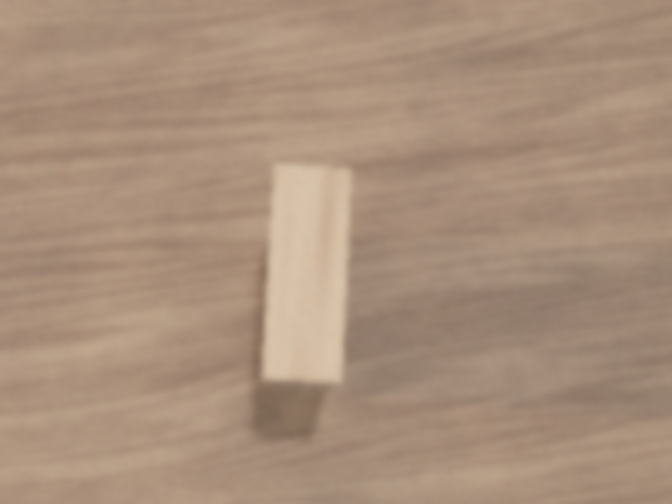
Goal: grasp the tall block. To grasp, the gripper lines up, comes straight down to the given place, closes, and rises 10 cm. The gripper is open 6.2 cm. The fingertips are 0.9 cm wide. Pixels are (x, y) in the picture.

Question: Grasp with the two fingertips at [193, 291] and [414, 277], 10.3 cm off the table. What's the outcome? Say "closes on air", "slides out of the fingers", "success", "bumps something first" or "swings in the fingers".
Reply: success
